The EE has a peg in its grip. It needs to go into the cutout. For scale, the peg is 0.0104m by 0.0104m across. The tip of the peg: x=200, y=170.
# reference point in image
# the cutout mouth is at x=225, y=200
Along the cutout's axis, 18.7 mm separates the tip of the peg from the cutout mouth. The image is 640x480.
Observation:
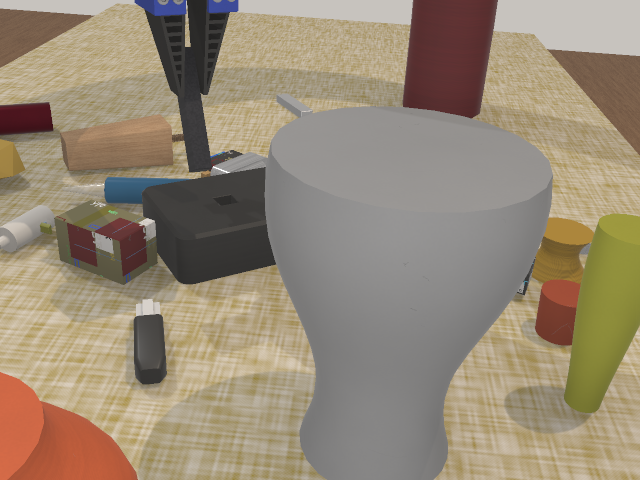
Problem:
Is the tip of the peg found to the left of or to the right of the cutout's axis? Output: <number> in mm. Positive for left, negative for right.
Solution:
14.1
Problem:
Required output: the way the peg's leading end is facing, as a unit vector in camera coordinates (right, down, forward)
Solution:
[0.16, 0.99, -0.01]
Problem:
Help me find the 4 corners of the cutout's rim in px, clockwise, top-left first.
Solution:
x=212, y=197, x=230, y=194, x=238, y=202, x=220, y=205
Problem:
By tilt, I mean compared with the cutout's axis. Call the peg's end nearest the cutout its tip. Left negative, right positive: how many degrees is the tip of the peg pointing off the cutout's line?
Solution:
8°
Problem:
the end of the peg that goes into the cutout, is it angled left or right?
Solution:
right
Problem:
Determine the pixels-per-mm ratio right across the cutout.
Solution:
1.7
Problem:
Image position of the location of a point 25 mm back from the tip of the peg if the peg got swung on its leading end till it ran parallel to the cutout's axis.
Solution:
x=199, y=129
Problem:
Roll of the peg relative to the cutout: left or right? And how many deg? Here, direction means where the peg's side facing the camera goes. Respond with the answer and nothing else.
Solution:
right, 1°
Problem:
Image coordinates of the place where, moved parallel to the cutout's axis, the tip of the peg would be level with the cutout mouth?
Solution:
x=201, y=199
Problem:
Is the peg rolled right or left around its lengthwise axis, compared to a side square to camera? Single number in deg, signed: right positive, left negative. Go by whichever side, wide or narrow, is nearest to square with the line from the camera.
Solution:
21
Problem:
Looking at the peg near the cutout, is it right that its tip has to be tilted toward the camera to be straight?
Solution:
No
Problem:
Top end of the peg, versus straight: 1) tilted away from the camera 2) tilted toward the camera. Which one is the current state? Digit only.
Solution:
1
